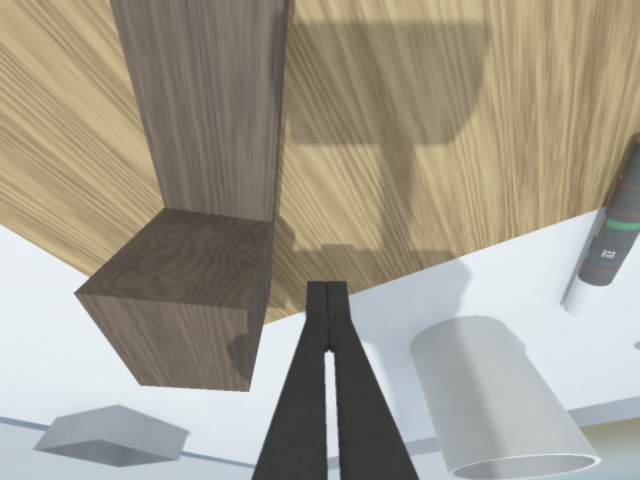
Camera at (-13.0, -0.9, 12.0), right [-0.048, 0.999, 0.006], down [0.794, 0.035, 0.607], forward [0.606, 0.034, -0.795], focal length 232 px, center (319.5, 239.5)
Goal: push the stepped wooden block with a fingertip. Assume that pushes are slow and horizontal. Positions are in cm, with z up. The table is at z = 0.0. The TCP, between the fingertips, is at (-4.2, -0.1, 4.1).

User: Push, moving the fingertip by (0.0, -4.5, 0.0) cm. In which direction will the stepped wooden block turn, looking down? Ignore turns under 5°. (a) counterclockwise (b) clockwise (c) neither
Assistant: c
